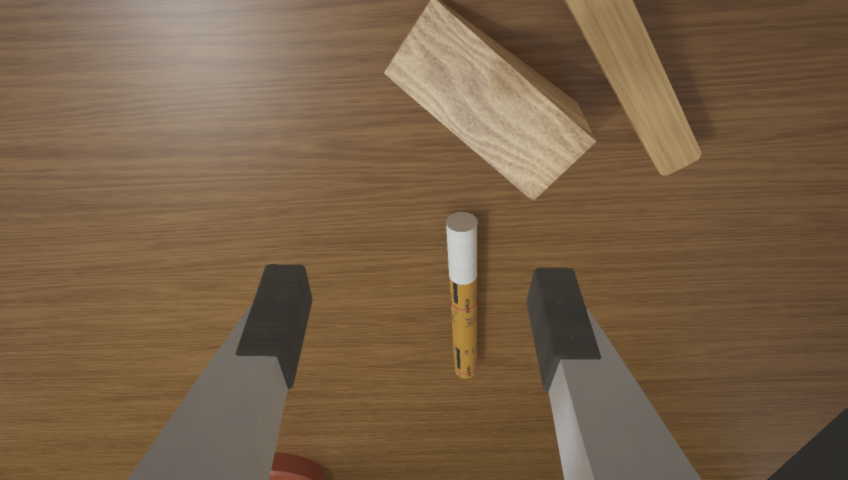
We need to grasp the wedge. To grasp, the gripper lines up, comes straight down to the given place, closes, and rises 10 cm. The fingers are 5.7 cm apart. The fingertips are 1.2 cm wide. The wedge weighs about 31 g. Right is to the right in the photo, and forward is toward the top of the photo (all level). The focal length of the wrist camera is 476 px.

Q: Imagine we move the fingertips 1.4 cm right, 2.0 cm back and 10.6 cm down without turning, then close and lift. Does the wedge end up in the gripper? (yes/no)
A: no

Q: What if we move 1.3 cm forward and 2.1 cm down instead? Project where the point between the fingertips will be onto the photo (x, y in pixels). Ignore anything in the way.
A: [420, 195]

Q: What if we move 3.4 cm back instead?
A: [420, 359]

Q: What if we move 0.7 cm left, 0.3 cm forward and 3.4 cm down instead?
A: [397, 195]
